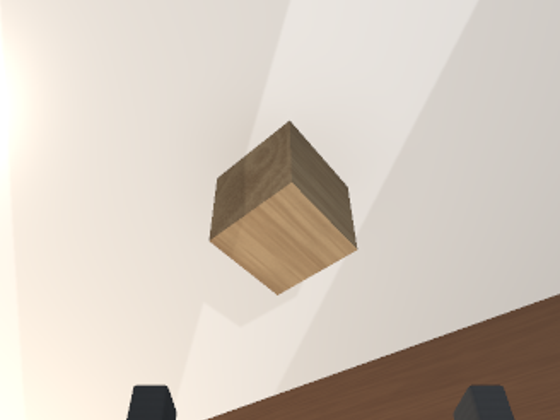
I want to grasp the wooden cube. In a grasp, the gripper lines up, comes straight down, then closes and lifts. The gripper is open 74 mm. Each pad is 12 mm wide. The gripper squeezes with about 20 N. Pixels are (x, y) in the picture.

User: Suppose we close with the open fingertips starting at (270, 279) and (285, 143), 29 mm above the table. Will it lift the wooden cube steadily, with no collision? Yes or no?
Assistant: Yes
